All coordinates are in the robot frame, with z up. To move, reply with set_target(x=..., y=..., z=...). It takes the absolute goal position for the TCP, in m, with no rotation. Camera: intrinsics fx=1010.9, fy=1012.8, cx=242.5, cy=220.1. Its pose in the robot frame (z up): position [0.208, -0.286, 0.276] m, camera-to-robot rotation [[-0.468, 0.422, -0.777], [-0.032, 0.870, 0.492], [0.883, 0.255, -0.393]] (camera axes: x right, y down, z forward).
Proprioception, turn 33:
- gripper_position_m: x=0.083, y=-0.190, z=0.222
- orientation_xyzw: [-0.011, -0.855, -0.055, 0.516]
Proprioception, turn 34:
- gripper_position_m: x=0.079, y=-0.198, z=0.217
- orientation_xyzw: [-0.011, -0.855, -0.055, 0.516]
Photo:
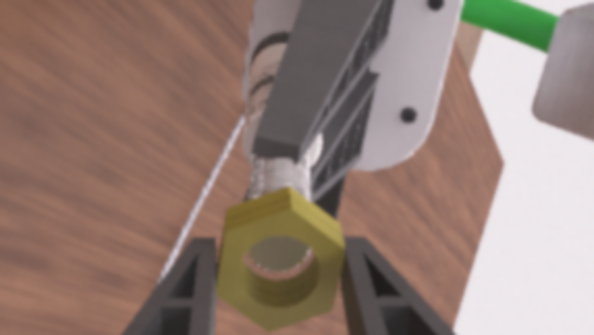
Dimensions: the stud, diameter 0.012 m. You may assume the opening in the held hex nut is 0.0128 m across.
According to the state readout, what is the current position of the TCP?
x=0.079, y=-0.198, z=0.217

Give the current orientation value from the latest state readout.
[-0.011, -0.855, -0.055, 0.516]
